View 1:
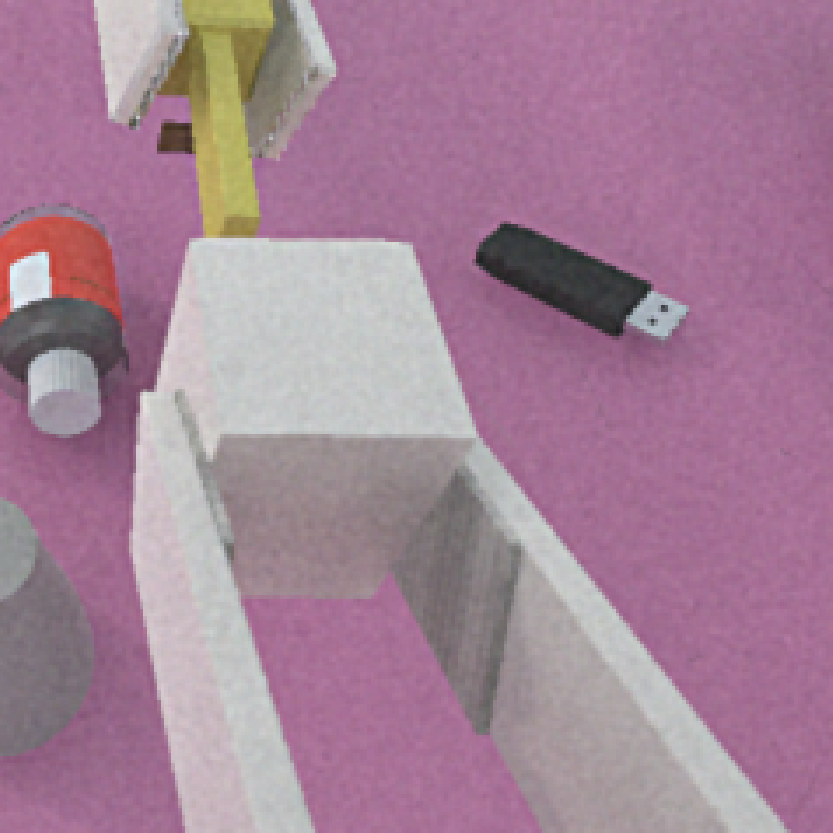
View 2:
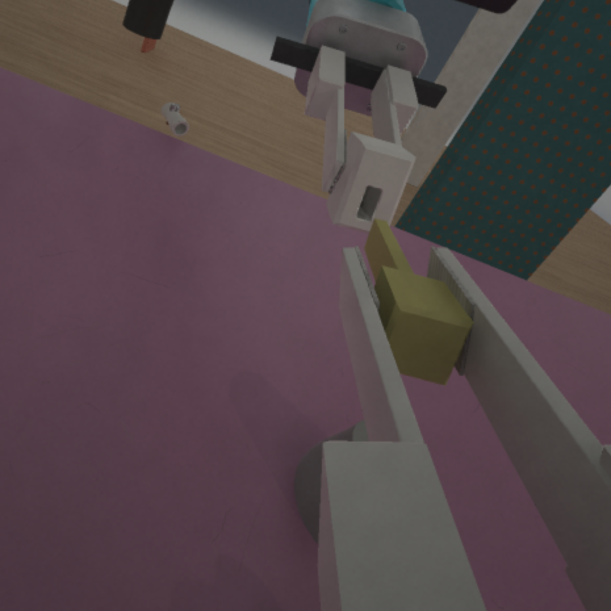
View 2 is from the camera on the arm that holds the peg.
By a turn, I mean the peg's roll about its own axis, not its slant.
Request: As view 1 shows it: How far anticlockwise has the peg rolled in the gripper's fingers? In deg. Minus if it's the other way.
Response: 14
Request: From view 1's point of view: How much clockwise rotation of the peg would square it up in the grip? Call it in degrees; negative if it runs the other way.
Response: 14
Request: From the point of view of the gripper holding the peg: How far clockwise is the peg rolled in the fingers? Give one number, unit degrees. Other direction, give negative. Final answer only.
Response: 14
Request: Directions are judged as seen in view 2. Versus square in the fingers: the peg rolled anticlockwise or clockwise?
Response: clockwise
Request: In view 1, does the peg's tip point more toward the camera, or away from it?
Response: toward
